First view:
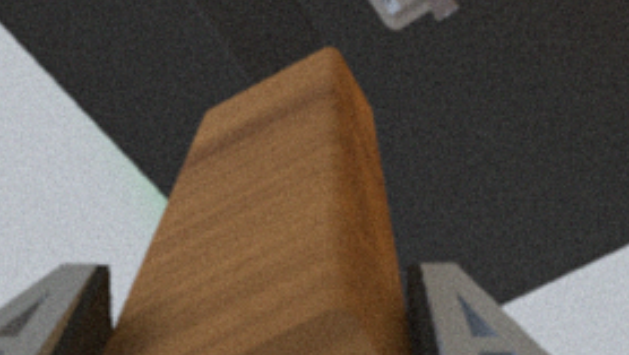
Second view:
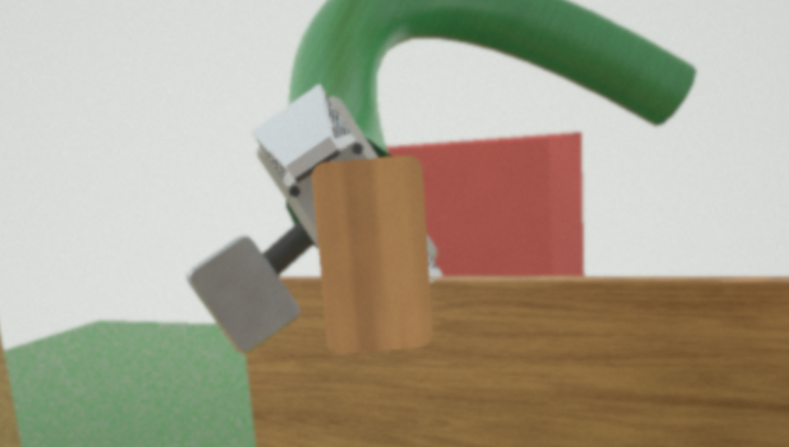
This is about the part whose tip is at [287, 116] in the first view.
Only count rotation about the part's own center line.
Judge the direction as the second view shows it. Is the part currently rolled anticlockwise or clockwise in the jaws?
clockwise
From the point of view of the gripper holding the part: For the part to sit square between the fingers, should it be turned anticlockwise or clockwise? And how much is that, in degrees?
clockwise, 28.8°
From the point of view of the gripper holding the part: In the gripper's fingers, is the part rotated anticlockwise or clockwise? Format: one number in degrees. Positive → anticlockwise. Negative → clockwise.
28.8
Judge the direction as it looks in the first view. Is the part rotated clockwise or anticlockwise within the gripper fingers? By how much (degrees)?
anticlockwise, 28.8°
